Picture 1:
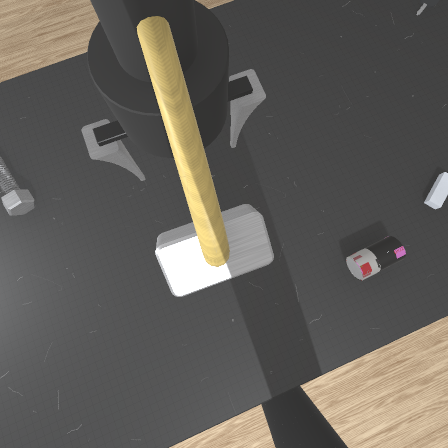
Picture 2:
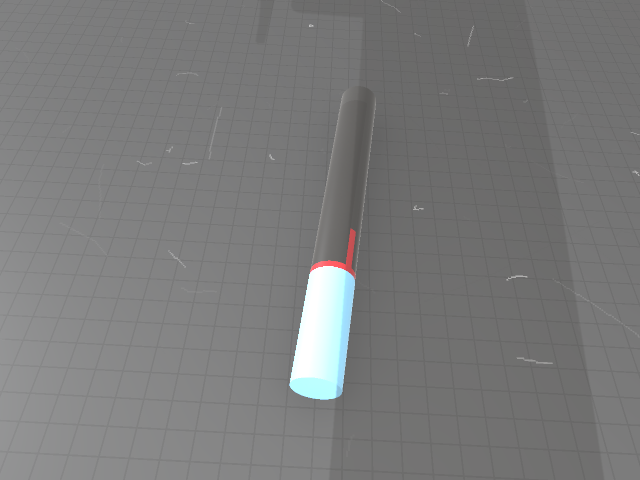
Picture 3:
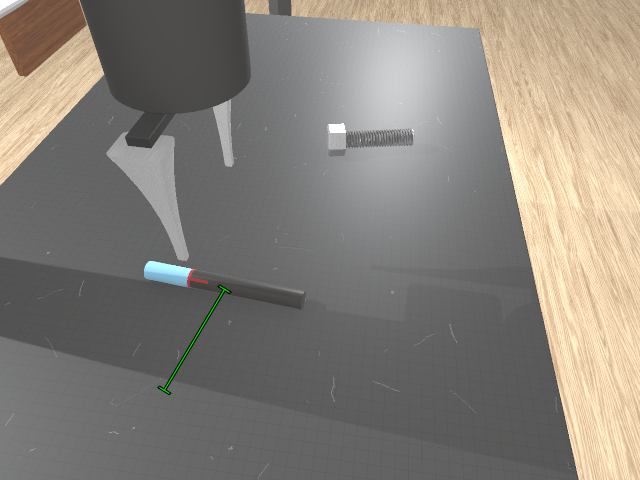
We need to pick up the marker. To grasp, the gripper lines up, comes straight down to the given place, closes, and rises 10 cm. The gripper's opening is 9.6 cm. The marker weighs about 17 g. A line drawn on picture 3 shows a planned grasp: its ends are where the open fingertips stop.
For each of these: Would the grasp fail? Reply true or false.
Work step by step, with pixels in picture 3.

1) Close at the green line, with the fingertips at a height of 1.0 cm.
Open fingertips: (164, 390) and (224, 289)
Way in: a finger hits the marker at (223, 281).
Answer: true
